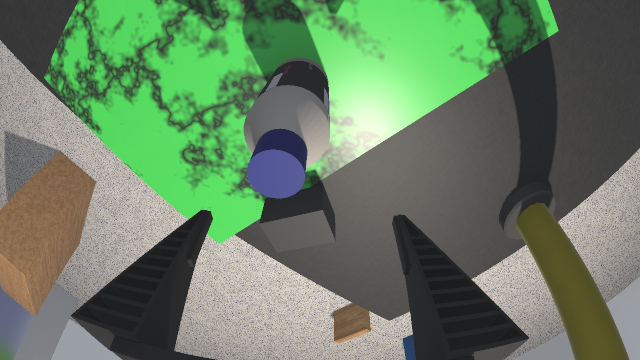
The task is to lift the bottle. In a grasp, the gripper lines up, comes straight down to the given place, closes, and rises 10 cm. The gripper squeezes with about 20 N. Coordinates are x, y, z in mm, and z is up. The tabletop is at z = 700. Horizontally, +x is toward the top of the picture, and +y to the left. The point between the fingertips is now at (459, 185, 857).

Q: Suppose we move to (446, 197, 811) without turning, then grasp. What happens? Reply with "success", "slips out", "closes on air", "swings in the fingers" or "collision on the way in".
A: closes on air

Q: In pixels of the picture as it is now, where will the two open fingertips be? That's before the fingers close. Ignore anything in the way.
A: (220, 181) and (357, 183)

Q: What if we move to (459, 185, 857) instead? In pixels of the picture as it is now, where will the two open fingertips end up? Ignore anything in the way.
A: (212, 214) and (392, 219)

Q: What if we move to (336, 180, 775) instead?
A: (271, 251) and (362, 253)

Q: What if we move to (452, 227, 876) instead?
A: (133, 244) and (302, 259)

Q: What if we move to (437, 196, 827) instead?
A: (218, 208) and (360, 212)
